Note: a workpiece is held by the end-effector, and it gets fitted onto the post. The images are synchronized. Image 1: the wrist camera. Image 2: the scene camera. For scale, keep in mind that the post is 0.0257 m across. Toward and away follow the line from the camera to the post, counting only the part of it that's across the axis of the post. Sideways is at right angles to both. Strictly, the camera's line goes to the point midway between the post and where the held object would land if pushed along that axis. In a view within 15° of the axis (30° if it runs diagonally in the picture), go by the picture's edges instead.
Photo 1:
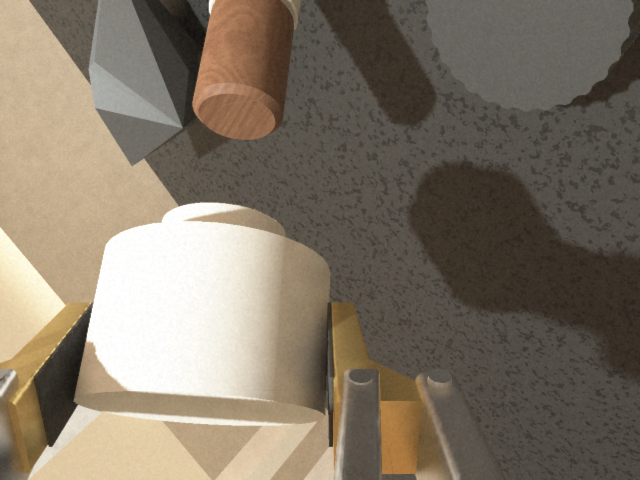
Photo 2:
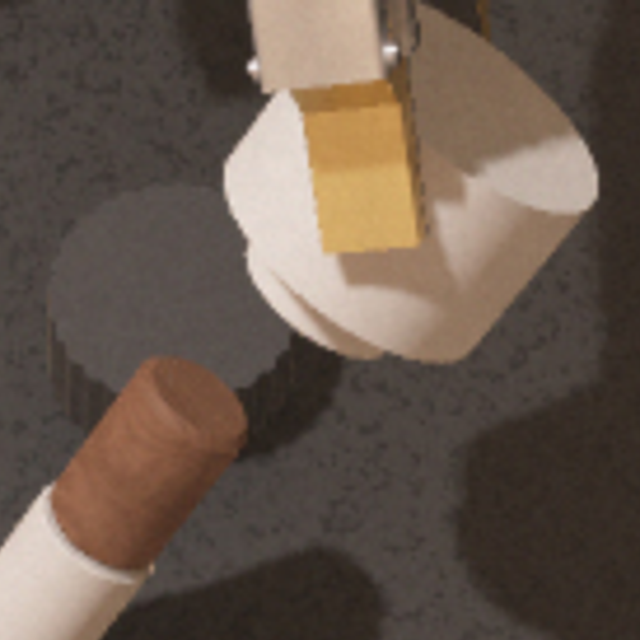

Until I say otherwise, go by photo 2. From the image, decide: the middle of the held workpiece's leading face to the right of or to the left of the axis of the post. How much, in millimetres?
Right, 6.6 mm

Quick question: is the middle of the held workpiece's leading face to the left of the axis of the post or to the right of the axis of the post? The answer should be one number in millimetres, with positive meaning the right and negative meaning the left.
6.6

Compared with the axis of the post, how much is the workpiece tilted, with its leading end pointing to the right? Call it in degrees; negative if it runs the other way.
0

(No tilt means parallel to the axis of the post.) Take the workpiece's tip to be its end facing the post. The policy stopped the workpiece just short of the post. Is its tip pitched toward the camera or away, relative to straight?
Its tip is pitched toward the camera.
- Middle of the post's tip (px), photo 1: (237, 118)
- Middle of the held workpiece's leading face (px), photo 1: (224, 230)
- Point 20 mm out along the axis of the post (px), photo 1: (227, 179)
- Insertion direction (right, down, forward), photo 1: [0.08, -0.91, 0.40]
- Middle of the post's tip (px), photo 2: (199, 397)
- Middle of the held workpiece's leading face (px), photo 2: (317, 297)
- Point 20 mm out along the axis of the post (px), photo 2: (255, 322)
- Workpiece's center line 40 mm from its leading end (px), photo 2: (444, 133)
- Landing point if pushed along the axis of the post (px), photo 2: (225, 417)
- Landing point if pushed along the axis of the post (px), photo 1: (240, 131)
